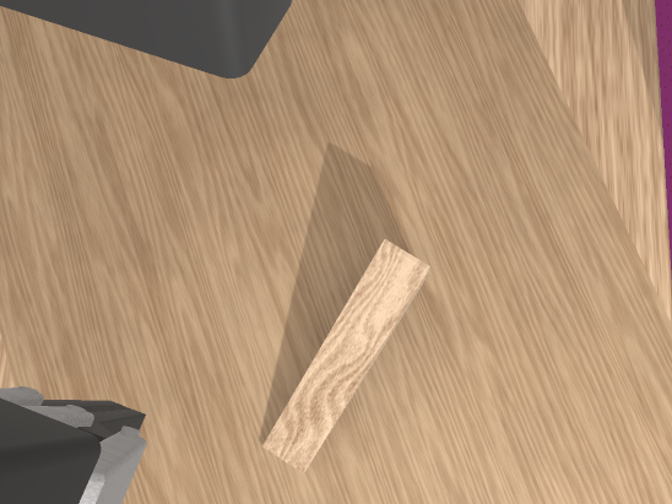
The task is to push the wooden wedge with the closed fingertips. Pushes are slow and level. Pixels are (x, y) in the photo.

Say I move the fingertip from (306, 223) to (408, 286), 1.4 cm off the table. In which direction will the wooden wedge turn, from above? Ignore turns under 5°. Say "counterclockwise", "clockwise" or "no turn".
clockwise

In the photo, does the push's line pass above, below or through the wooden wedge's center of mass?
Above it

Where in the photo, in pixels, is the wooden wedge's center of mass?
(361, 332)

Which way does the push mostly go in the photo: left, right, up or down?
right
